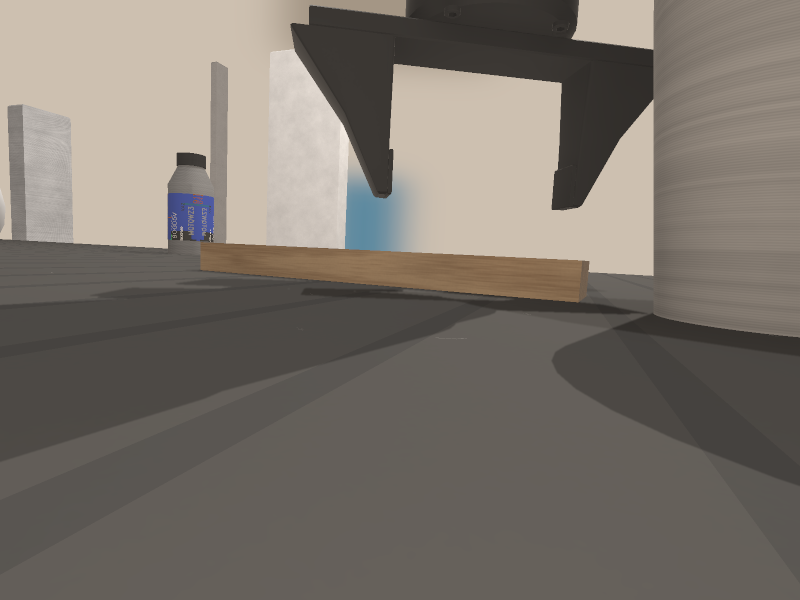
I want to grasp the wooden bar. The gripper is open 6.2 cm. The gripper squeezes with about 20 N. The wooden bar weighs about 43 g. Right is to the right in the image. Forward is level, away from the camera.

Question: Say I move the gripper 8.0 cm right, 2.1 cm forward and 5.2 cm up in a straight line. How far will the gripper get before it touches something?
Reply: All the way
